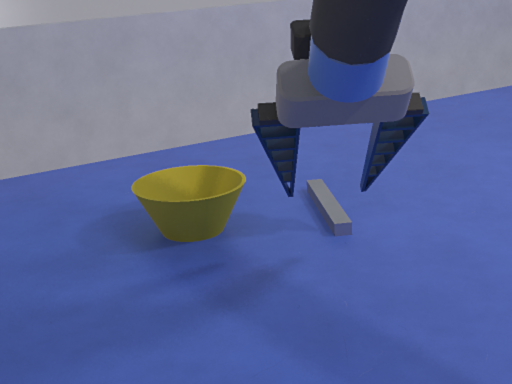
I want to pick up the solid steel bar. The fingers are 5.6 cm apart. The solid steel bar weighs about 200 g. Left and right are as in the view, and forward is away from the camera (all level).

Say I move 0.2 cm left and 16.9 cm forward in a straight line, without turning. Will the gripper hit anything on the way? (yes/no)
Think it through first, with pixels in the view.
Path of the gripper's tip: (326, 191) to (310, 137)
Height above the table: 6.1 cm to 6.1 cm
Nothing is in the way.
Answer: no
